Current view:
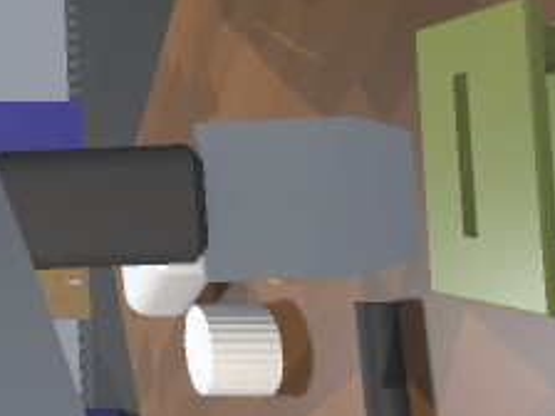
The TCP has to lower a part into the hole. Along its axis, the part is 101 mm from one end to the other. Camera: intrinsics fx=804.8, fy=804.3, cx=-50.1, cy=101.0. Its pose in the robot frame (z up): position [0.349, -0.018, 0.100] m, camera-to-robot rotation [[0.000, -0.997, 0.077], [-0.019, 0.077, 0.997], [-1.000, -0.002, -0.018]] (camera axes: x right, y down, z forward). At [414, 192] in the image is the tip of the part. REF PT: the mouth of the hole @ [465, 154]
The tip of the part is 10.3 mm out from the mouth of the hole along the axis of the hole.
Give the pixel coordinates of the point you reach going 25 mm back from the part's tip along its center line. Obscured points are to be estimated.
[239, 200]

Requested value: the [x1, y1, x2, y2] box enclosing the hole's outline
[452, 72, 478, 237]

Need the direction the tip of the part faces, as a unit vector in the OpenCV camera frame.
[1.00, -0.04, -0.01]

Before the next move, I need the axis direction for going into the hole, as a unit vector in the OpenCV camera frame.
[1.00, 0.00, 0.02]

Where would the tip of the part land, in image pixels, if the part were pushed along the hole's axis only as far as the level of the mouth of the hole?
[485, 192]

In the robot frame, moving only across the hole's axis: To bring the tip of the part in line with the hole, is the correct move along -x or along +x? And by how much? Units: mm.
5.6 mm +x

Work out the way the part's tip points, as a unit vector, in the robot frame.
[0.04, -0.03, -1.00]

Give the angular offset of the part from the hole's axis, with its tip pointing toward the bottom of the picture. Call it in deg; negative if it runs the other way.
-2

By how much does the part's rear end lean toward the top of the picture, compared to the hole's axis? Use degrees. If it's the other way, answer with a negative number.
-2

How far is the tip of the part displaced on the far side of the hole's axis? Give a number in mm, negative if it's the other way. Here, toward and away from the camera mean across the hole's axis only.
-3.9

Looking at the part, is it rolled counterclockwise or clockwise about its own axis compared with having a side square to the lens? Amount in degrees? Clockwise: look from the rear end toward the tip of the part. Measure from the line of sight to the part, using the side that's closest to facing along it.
4° clockwise

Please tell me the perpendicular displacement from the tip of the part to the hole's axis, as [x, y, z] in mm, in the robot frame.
[5.6, 4.0, 0.0]

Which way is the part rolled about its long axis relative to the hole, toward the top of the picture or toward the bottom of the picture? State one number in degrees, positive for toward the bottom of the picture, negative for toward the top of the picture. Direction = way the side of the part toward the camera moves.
+2

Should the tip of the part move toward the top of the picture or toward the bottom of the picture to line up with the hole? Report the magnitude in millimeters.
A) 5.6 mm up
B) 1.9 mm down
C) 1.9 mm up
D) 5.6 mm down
A

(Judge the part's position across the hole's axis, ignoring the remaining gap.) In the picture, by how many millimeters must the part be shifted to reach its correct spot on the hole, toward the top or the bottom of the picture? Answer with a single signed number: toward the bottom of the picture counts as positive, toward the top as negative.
-5.6 mm

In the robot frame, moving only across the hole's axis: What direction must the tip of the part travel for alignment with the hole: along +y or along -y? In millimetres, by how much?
4.0 mm +y

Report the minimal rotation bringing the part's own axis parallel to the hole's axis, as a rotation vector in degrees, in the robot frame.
[2, 2, 0]

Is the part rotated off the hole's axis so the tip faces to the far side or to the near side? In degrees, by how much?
2° to the near side

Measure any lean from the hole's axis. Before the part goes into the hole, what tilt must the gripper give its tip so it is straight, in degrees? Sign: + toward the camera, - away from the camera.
-2°

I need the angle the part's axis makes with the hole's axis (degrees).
3
